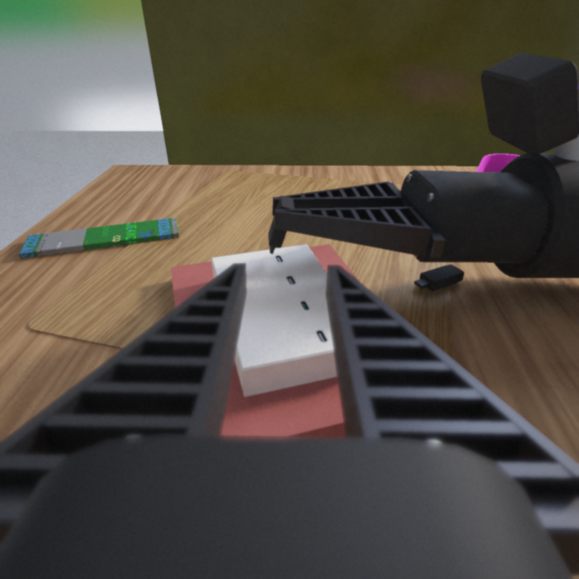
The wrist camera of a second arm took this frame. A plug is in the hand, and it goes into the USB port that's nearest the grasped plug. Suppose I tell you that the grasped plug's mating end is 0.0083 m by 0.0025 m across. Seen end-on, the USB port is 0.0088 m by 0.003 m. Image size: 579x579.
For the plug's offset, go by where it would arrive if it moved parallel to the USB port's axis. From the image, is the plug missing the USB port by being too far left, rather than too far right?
Yes
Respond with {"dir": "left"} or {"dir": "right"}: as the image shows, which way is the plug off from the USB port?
{"dir": "left"}
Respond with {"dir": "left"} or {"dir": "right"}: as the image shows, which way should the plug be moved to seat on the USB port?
{"dir": "right"}
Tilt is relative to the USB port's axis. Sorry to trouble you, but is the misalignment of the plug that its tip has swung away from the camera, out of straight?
Yes
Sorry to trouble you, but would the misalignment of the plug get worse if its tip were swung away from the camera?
Yes
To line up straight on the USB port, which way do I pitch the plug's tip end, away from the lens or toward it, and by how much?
Toward the lens, 7°
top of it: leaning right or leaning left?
right
